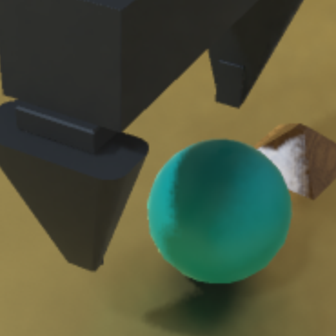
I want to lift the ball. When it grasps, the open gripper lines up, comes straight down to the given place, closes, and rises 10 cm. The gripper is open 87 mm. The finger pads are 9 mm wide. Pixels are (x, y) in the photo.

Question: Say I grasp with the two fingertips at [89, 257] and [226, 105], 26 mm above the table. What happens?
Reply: It slips out as the fingers close.
